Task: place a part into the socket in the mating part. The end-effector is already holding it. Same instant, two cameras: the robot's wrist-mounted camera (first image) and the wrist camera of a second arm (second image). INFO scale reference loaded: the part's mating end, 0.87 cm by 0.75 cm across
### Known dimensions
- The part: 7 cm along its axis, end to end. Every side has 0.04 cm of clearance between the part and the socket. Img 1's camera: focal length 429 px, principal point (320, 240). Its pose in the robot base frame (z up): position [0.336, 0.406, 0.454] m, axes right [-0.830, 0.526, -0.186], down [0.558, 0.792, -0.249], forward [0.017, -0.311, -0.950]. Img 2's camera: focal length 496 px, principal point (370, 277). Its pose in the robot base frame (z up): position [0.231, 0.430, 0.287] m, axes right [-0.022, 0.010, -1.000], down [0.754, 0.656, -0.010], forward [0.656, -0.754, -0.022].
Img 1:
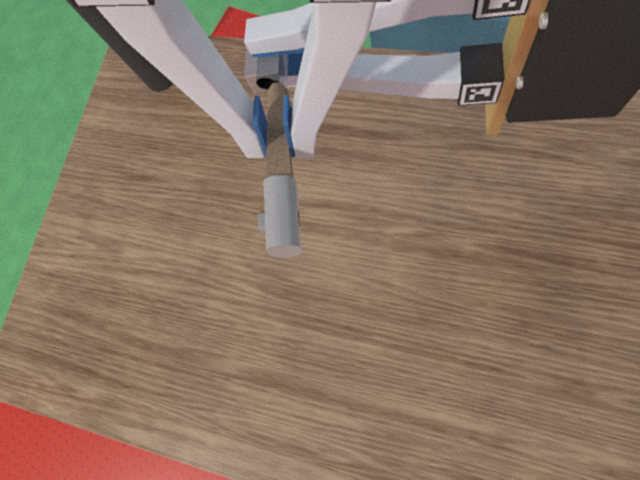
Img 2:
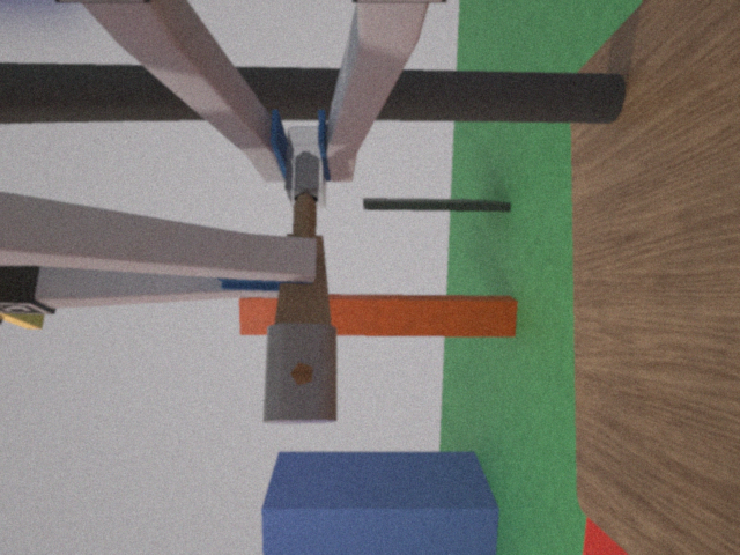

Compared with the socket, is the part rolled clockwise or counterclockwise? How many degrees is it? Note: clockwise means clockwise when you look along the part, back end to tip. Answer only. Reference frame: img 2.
10° clockwise
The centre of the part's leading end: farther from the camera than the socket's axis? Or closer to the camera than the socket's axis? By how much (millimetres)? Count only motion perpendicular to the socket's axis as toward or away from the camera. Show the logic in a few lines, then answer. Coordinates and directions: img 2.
Img 2: tip at (305, 197), socket at (306, 199)
Img 1: tip at (276, 85), socket at (266, 83)
Let g be the gap along the axis, d the offset away from img 2's camera, and s the offset to the right in img 2
s ≈ -0.3 mm
In img 2 it looks -0.6 mm out along the axis: 0.91 g + 0.42 d = -0.6
In img 1 it looks 4.2 mm across the axis (right is positive): -0.98 d + 0.22 s = 4.2
Solving: g = 1.3 mm, d = -4.4 mm
So: 4.4 mm closer
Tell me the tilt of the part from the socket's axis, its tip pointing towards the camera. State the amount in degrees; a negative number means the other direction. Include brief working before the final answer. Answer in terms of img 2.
If it were straight, the part would be seen about 65° from end-on
It's seen about 61° from end-on
Its back end leans 65 - 61 = 4° closer to the camera, so its tip points farther from the camera
So: -4
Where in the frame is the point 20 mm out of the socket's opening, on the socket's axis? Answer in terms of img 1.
(263, 127)
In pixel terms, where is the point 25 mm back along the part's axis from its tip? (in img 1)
(278, 141)
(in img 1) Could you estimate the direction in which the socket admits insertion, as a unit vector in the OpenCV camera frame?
[0.01, -0.97, 0.25]
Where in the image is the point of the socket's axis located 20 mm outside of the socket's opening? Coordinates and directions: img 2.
(303, 256)
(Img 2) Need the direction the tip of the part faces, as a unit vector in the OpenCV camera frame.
[-0.02, -0.94, 0.35]
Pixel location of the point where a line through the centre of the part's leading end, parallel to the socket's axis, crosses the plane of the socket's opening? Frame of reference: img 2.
(305, 193)
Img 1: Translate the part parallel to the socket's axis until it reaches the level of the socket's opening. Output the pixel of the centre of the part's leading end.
(276, 82)
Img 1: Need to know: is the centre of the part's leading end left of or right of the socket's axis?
Right
